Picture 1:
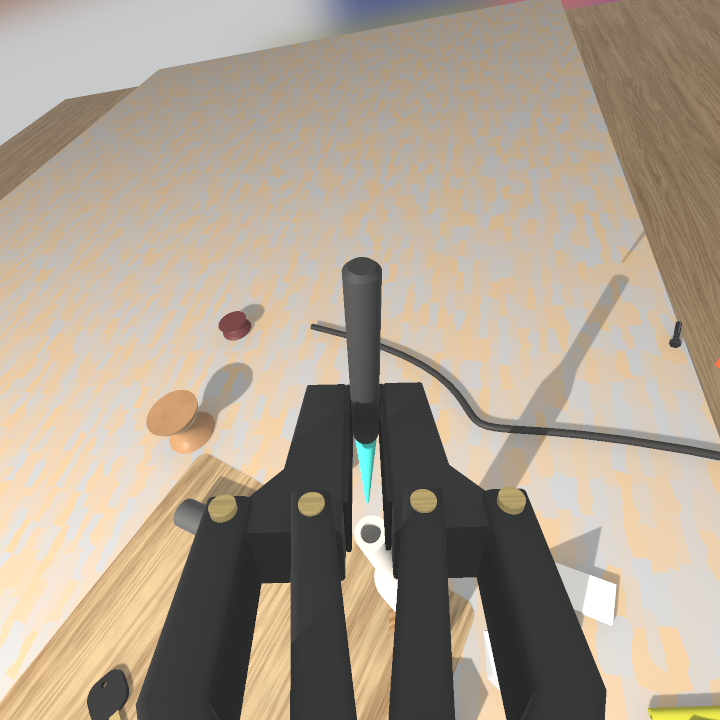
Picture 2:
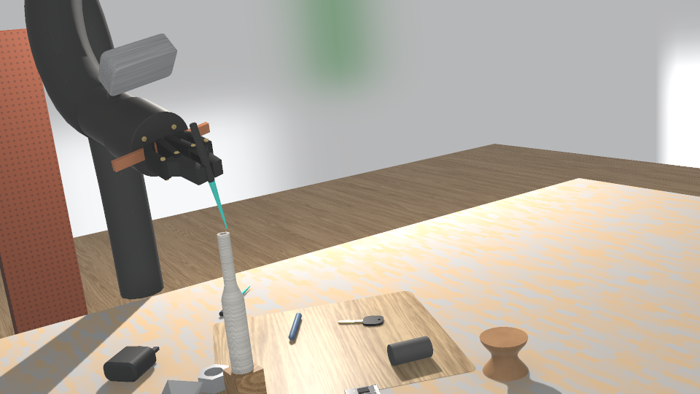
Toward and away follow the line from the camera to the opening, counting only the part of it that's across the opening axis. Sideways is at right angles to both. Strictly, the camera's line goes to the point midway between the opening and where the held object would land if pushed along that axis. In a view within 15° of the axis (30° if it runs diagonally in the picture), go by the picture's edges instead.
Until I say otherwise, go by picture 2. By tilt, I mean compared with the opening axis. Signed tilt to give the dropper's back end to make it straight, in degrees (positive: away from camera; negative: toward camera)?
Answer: +5°
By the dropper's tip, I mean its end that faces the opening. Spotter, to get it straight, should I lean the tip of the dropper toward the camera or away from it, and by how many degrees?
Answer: Toward the camera, 5°
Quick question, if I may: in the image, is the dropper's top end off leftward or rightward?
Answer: It is off 9° leftward.
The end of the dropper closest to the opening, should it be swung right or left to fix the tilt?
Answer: It should be swung left.
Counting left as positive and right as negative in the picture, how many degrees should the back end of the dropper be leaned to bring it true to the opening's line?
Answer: -9°
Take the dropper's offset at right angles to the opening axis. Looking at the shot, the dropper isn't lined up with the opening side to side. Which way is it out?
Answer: Right
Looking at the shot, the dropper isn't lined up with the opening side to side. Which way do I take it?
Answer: Left
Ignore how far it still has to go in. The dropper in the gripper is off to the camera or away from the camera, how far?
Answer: To the camera, 7.7 mm.
